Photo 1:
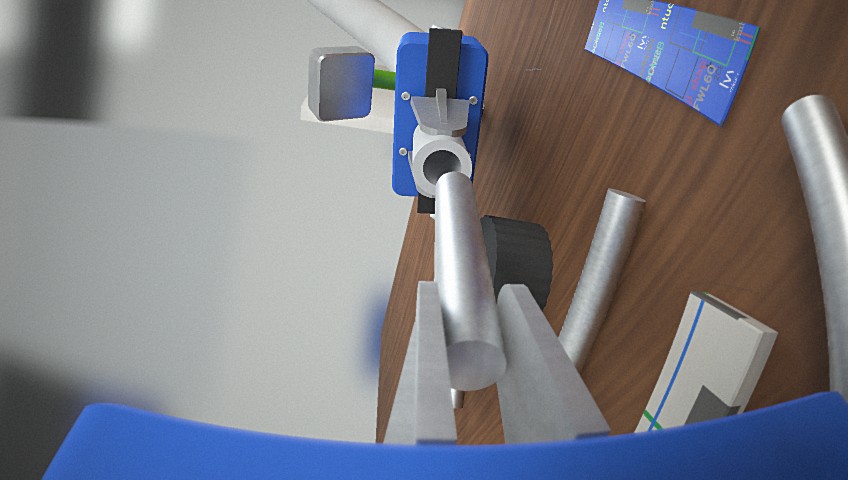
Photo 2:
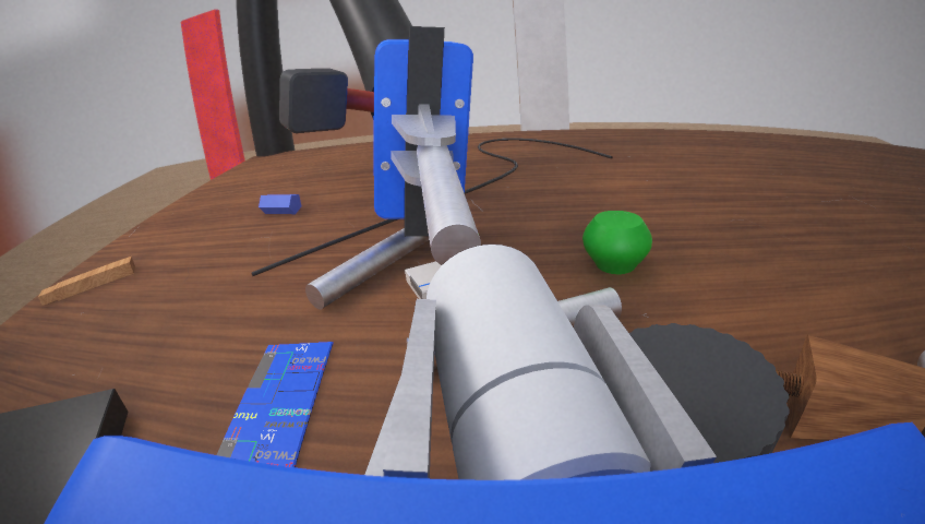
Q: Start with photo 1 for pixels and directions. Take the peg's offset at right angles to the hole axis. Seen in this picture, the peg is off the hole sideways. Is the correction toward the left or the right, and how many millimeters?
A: Toward the left, 3.0 mm

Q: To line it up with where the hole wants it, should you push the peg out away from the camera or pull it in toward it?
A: Push out

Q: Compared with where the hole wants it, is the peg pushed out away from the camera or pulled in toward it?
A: Pulled in

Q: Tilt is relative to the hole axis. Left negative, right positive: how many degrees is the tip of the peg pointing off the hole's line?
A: 3°
